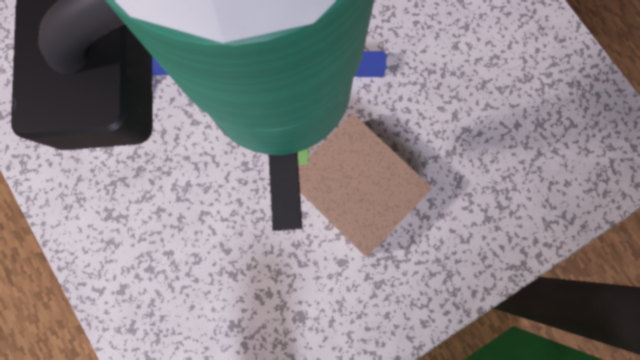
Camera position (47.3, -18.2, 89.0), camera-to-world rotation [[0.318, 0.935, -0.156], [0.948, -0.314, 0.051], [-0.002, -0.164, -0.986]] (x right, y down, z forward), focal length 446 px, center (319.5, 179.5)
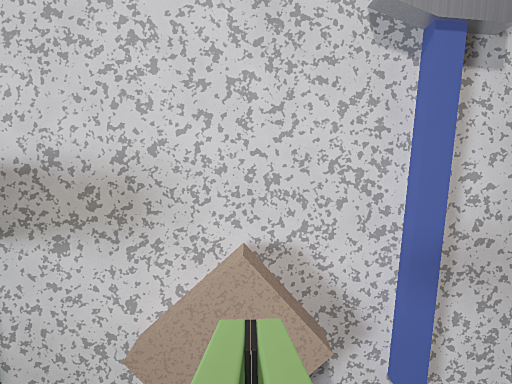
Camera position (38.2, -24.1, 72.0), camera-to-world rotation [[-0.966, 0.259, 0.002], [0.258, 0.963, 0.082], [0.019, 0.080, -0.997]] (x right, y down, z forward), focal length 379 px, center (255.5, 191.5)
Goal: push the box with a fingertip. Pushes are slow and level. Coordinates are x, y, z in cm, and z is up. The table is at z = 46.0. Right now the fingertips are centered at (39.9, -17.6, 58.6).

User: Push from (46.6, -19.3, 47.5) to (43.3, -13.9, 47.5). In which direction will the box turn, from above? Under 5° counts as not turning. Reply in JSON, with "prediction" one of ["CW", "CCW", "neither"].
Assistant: {"prediction": "neither"}
